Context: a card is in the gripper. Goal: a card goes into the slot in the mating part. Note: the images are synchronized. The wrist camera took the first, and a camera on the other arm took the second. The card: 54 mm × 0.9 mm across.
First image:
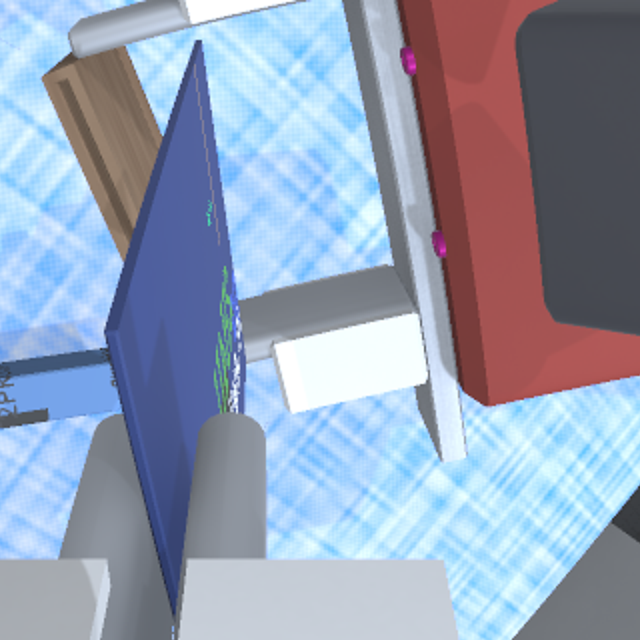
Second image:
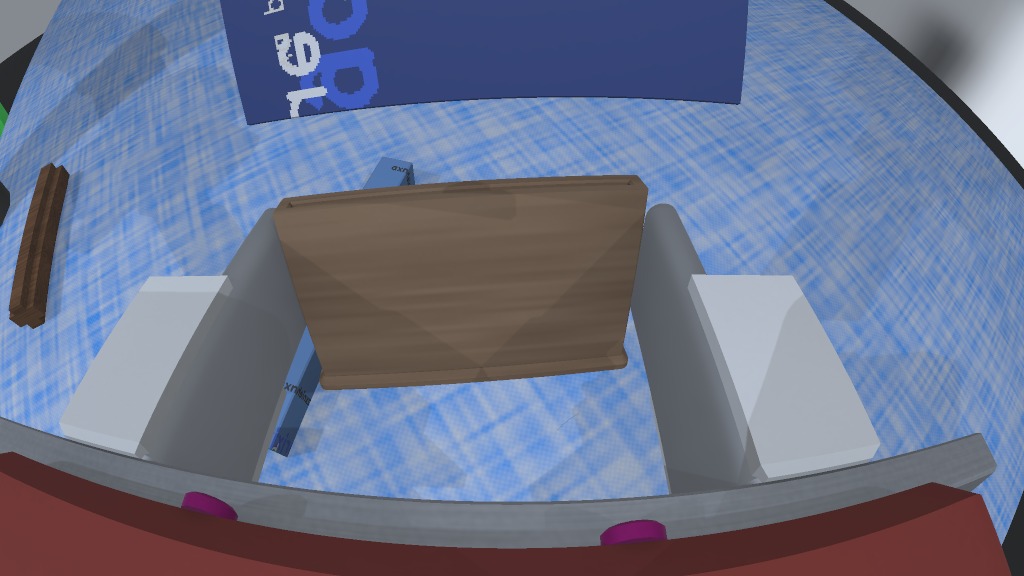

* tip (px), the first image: (222, 210)
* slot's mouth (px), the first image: (123, 222)
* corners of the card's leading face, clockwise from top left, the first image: (196, 49), (203, 48), (245, 352), (239, 353)
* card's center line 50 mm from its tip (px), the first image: (204, 385)
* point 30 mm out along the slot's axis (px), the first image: (94, 292)
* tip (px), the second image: (469, 99)
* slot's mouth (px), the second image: (458, 189)
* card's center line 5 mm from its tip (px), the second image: (464, 51)
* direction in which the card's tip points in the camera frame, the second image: [0.06, 0.81, 0.59]
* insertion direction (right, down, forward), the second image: [0.01, 0.81, 0.59]
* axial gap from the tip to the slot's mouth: 19 mm
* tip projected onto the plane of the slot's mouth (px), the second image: (477, 257)
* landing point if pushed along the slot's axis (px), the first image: (228, 174)
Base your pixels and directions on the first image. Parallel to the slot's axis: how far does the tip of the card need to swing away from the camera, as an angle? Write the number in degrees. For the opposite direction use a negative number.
3
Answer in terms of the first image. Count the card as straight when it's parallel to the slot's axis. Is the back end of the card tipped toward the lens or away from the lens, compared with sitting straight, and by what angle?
Away from the lens, 3°
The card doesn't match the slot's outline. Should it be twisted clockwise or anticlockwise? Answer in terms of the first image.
anticlockwise
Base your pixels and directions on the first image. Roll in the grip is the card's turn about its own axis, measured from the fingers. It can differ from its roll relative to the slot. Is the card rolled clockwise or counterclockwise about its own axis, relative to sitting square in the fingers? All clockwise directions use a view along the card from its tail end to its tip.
counterclockwise
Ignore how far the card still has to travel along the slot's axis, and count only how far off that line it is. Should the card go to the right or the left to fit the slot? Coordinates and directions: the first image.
It should go to the left.
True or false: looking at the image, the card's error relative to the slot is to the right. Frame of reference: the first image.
True
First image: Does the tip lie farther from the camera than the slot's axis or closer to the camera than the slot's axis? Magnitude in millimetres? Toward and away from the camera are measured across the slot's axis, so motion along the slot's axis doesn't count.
closer, 14 mm
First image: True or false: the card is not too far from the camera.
True
